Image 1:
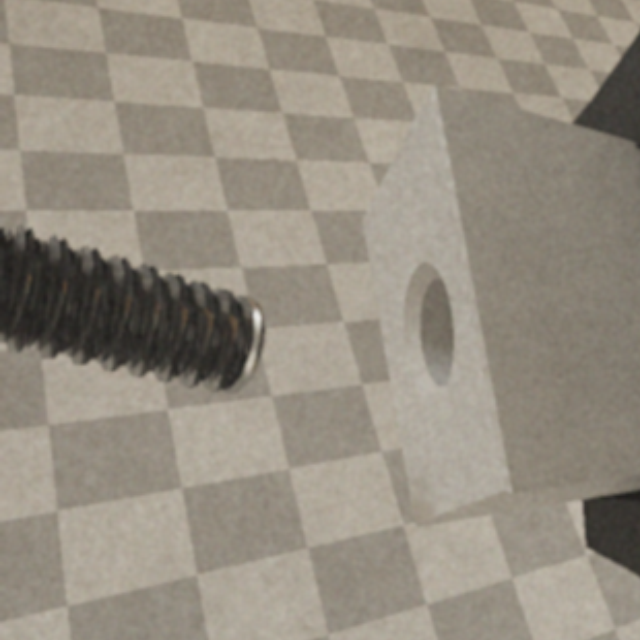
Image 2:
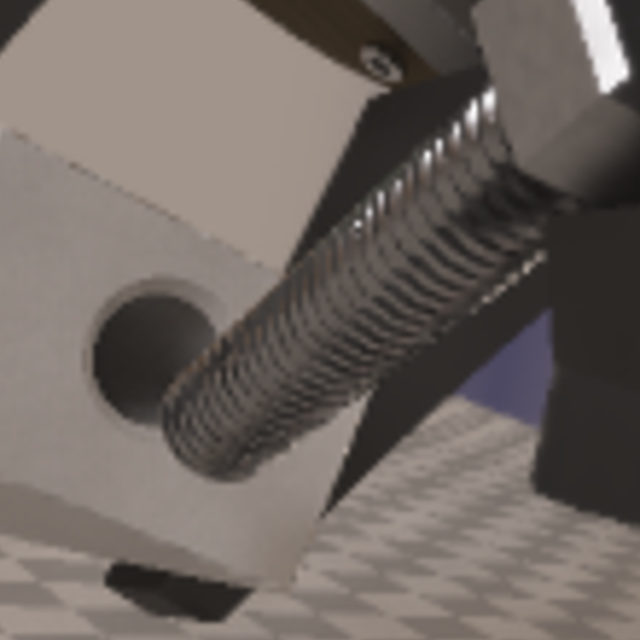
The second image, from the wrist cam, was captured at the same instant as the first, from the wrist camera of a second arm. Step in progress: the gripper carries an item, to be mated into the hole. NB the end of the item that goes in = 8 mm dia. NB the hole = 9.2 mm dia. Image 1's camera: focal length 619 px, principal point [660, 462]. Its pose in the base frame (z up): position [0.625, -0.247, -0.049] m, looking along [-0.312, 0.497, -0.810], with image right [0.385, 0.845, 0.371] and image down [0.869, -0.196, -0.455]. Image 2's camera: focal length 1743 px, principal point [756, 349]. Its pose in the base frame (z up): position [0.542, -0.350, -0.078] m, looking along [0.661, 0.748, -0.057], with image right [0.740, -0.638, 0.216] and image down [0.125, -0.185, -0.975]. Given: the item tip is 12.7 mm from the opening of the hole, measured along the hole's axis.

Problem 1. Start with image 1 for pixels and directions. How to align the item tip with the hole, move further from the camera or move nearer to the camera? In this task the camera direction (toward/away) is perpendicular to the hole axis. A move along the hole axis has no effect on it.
Nearer
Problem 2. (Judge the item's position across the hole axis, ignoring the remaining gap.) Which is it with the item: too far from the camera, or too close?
Too far from the camera, 4.3 mm.
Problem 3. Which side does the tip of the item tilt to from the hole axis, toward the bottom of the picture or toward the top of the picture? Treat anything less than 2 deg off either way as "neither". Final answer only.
Down
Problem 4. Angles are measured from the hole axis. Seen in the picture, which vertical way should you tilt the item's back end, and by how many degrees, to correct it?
Down, 16°
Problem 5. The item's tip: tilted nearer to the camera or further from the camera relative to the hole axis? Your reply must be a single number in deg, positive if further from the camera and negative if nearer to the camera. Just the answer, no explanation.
13
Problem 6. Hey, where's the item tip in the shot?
[243, 347]
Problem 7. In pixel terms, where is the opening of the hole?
[426, 332]
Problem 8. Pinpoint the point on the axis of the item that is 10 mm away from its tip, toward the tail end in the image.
[70, 303]
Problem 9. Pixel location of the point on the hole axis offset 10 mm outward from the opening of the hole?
[292, 328]
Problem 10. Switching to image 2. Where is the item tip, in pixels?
[220, 425]
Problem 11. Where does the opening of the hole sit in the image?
[166, 360]
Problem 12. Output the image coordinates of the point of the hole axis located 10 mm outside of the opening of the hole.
[230, 359]
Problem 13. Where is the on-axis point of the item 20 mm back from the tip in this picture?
[360, 305]
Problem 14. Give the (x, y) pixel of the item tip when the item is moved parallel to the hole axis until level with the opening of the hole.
[137, 420]
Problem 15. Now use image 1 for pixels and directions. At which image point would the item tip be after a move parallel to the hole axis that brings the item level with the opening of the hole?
[409, 349]
